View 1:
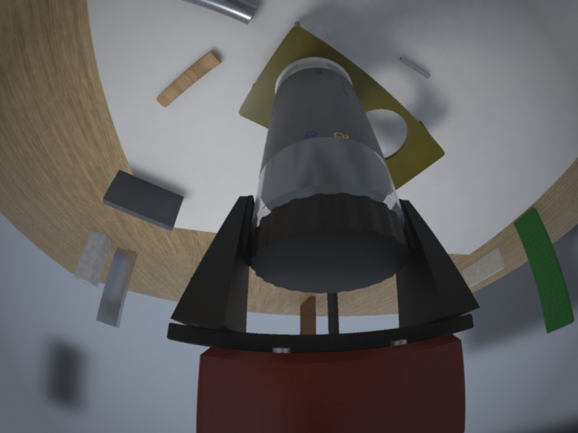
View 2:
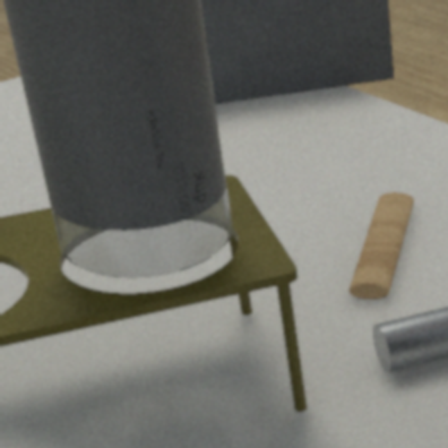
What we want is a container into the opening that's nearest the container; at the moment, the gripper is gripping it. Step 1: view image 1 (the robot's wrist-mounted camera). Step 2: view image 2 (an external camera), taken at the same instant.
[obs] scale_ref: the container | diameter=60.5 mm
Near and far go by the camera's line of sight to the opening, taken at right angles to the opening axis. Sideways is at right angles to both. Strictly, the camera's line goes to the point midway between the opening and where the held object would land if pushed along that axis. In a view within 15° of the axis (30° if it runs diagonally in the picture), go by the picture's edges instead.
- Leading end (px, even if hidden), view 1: (314, 95)
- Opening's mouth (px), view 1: (314, 93)
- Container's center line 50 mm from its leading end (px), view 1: (318, 128)
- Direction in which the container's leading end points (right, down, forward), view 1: [0.04, -0.81, 0.58]
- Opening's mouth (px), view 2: (150, 249)
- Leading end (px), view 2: (148, 240)
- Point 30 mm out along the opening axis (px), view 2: (134, 173)
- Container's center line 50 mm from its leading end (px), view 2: (124, 109)
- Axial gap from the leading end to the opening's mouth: 3.7 mm
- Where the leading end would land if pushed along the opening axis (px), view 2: (150, 249)
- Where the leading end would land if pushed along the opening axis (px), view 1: (314, 93)
